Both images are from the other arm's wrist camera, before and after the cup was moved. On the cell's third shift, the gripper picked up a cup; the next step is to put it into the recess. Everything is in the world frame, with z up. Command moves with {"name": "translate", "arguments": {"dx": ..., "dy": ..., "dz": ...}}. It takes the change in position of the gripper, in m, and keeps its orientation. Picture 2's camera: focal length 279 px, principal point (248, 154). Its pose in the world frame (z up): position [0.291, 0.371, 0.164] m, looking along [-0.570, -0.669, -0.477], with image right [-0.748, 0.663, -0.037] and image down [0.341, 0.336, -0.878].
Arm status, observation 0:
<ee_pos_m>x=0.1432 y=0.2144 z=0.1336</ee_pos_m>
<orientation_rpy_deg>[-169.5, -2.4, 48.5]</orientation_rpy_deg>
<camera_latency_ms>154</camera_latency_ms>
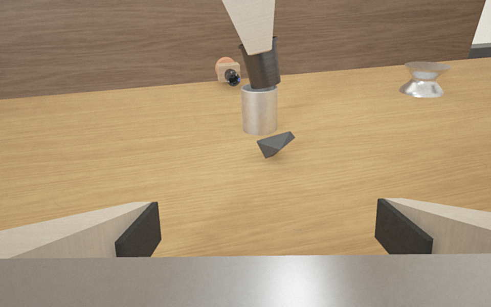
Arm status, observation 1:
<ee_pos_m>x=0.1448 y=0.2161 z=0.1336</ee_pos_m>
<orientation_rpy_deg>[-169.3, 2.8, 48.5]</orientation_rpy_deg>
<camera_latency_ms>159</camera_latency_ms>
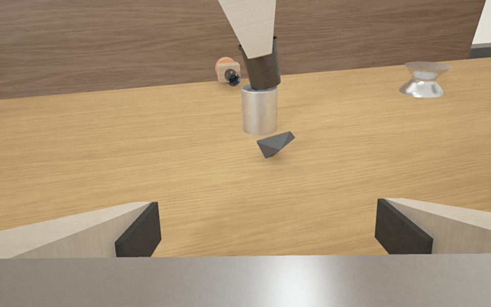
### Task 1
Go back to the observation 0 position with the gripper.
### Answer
{"name": "translate", "arguments": {"dx": -0.0016, "dy": -0.0017, "dz": 0.0000}}

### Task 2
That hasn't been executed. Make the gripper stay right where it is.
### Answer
{"name": "translate", "arguments": {"dx": 0.0000, "dy": 0.0000, "dz": 0.0000}}
